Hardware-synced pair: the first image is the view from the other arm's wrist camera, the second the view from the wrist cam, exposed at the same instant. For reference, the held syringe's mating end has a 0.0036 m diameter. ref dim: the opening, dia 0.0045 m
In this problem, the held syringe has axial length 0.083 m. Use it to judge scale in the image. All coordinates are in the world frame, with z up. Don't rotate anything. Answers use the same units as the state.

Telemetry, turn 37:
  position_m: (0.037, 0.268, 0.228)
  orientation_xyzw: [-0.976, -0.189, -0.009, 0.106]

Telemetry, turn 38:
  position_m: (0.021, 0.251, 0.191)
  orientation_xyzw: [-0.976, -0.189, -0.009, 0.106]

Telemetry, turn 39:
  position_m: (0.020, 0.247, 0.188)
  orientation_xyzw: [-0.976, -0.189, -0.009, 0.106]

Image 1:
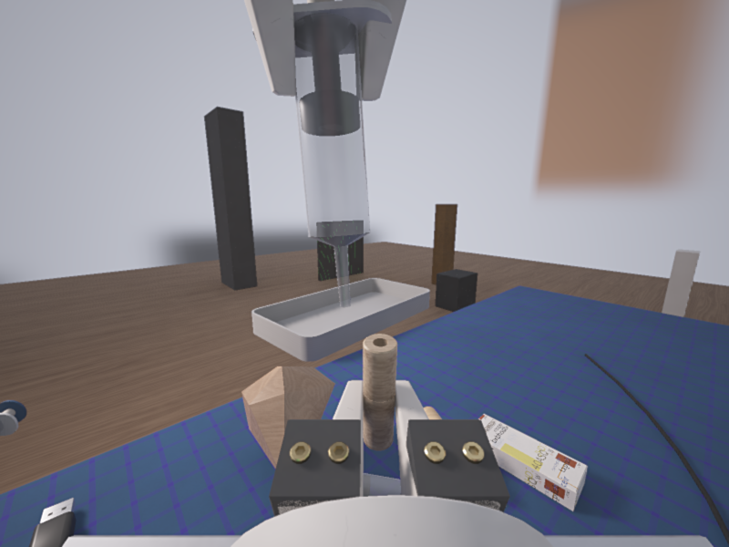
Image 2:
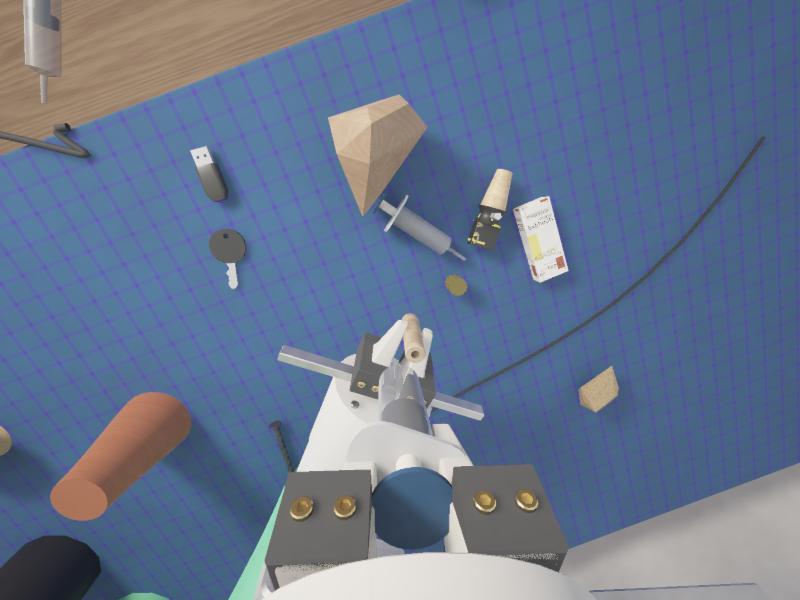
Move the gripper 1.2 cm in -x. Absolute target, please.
(0.008, 0.247, 0.188)
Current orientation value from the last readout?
[-0.976, -0.189, -0.009, 0.106]
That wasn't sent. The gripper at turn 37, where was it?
(0.037, 0.268, 0.228)
